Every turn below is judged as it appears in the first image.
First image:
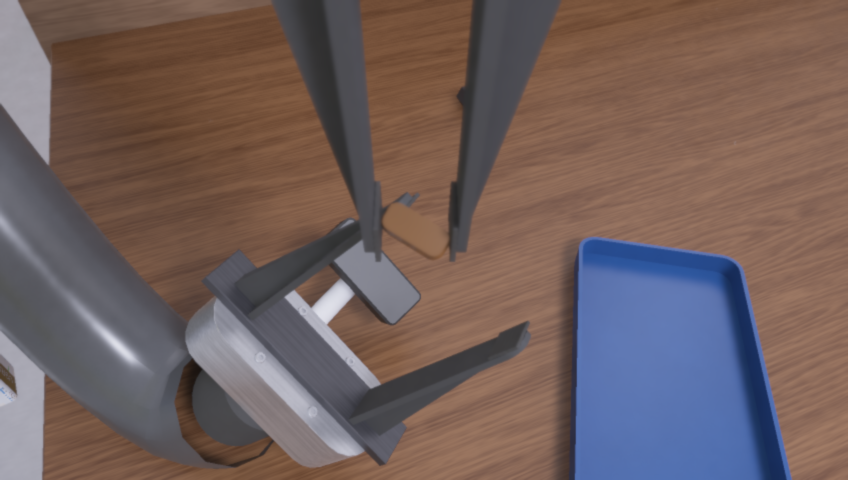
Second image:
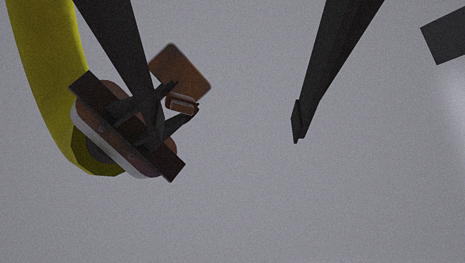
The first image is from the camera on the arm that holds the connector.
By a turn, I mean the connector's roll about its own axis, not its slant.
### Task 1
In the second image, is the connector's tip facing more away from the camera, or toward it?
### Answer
toward
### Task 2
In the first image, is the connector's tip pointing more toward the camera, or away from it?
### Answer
away
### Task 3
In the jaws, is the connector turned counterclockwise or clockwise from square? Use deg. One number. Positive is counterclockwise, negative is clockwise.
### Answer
-31.4
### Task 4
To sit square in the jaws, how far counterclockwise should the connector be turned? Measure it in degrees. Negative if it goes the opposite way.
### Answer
31.4
